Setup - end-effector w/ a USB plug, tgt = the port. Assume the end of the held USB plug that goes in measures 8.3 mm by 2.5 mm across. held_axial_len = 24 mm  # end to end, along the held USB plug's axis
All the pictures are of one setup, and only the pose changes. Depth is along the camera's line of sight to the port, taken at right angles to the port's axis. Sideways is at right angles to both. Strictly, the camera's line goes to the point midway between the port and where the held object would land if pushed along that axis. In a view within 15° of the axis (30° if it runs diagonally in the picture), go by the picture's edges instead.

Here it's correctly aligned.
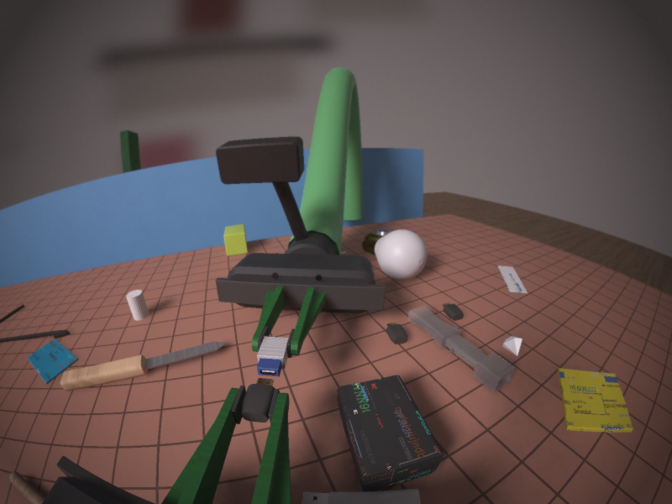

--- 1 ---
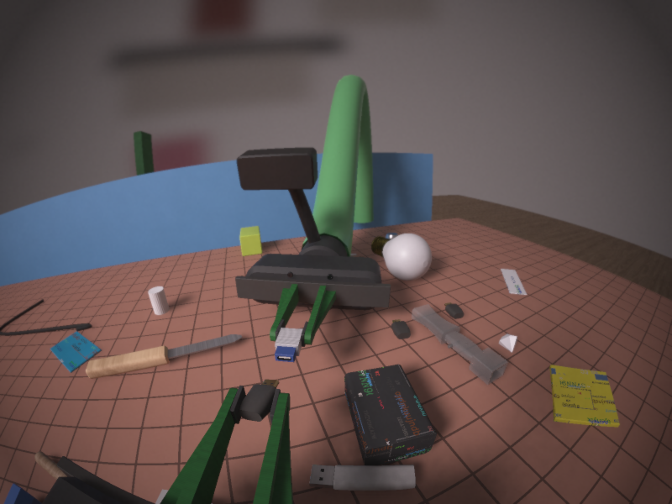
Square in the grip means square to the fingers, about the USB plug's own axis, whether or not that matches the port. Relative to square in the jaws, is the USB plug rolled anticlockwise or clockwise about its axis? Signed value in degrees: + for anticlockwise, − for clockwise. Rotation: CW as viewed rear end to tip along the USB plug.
+12.9
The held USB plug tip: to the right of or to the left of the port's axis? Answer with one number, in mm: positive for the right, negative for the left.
-2.4
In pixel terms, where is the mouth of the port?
(284, 358)
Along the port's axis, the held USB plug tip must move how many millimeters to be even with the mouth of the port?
26.8 mm

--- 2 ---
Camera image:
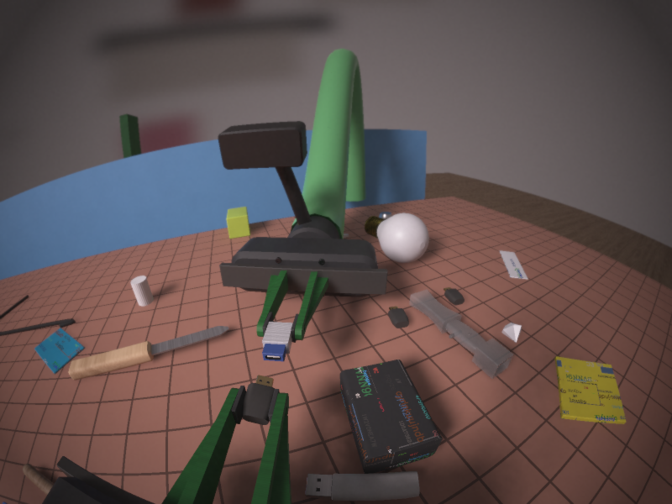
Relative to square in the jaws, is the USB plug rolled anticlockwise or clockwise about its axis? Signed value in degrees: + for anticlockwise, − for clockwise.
-13.1
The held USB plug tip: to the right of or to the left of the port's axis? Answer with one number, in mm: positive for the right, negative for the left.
-0.9
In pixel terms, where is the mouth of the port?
(273, 357)
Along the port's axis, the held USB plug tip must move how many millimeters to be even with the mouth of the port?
13.7 mm

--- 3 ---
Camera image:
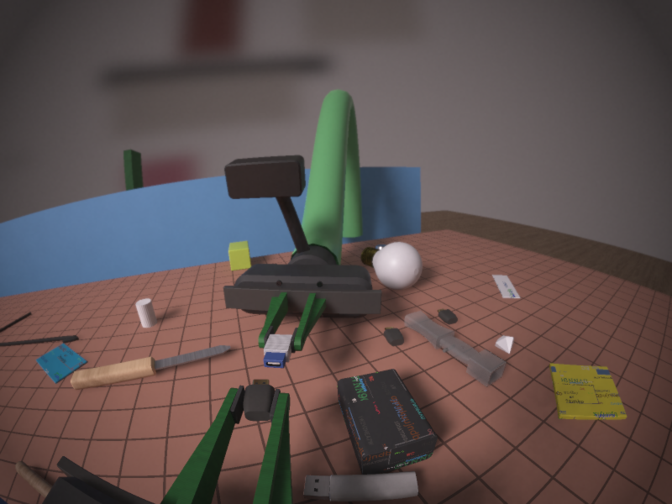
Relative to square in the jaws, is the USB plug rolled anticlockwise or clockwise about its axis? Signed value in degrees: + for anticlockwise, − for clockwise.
0.0
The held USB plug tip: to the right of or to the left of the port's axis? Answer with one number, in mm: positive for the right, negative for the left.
-3.3
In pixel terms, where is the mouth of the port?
(273, 364)
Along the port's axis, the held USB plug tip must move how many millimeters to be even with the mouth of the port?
18.6 mm
